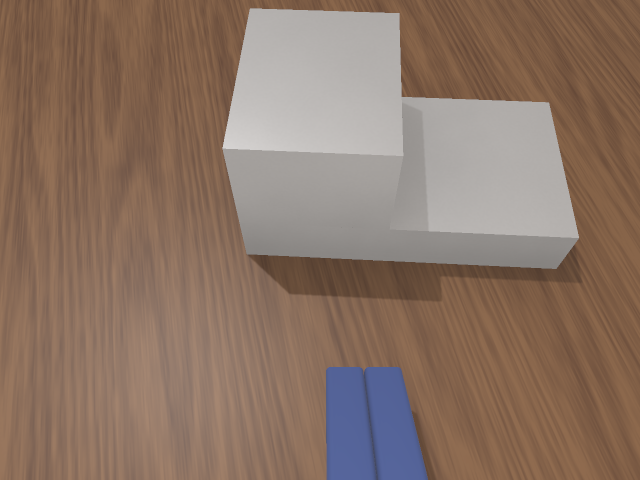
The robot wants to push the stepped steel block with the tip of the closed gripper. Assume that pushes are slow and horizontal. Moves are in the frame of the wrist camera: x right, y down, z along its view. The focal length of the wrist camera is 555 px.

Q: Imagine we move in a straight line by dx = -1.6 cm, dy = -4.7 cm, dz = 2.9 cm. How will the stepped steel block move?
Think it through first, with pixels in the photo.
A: The push goes from [363, 383] to [302, 200].
In the photo, it goes mostly up.
The center of mass is at [367, 152]. Projected to the push's height, it's at [366, 165].
The push's line passes left of the center of mass.
Pushing up, left of the center of mass, turns it clockwise.
Answer: It slides, and turns clockwise by about 10° (seen from above).
